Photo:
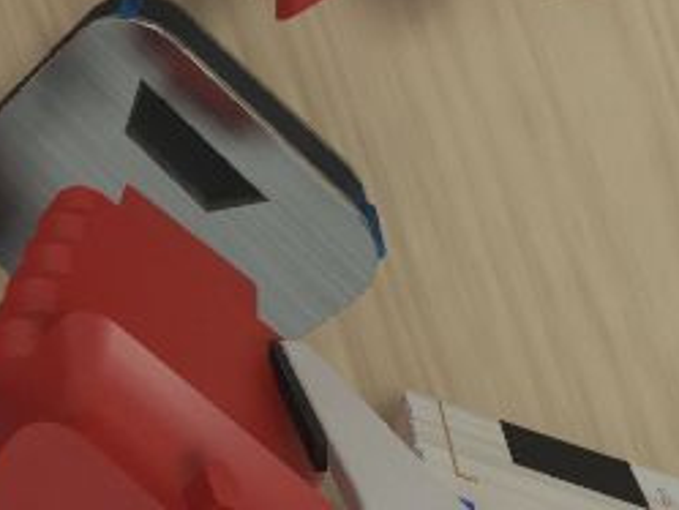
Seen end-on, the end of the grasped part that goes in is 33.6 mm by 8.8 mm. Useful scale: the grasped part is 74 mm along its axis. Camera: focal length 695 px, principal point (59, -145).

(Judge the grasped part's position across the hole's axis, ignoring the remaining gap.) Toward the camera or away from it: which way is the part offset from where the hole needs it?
Away

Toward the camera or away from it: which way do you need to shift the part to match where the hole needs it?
Toward

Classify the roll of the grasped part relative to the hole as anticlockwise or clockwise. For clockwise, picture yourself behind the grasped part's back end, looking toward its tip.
anticlockwise

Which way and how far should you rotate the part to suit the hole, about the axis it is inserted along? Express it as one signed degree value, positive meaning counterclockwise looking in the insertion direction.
-8.4°

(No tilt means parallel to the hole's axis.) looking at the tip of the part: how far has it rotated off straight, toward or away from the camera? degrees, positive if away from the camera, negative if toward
+3.8°

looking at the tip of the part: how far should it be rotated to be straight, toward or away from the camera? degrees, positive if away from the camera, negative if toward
-3.8°

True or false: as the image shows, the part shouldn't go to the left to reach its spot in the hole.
False

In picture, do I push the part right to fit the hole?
No

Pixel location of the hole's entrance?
(184, 155)

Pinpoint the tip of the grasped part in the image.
(179, 244)

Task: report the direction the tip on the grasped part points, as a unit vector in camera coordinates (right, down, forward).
[0.28, -0.11, 0.95]

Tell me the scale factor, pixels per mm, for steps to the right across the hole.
4.1

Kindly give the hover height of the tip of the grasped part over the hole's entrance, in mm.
28

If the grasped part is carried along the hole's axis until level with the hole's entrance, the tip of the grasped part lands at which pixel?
(193, 166)
